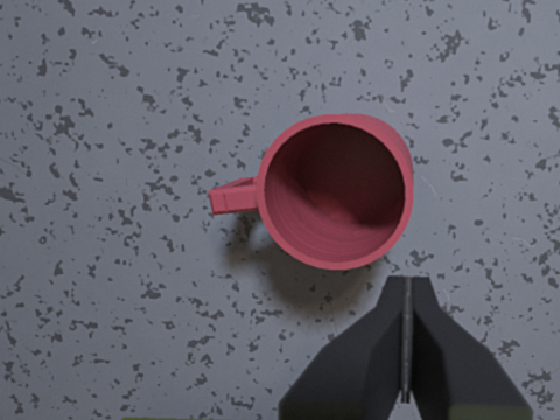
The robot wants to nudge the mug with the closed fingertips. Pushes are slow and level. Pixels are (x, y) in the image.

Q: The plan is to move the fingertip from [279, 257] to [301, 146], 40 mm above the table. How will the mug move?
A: It slides, and turns clockwise by about 45° (seen from above).
